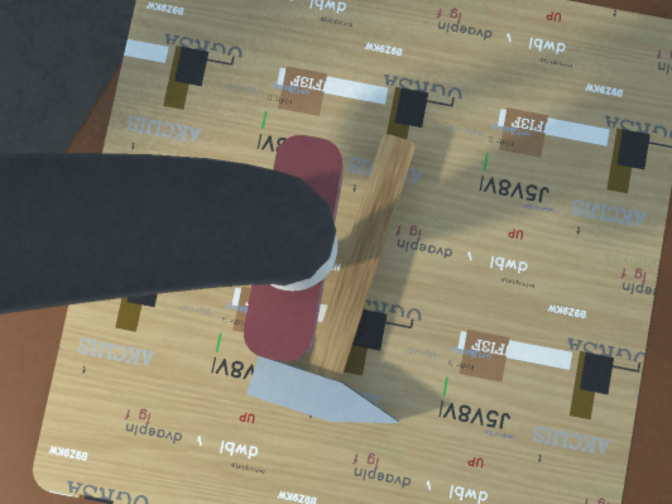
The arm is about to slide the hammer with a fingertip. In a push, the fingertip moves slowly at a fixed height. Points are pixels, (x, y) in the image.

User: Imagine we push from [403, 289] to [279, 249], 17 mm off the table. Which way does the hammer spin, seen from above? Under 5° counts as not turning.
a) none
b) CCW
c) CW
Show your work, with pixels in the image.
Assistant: In the image, it goes mostly left.
The center of mass is at [317, 379].
The push's line passes above the center of mass.
Pushing left, above the center of mass, turns it counterclockwise.
Answer: b
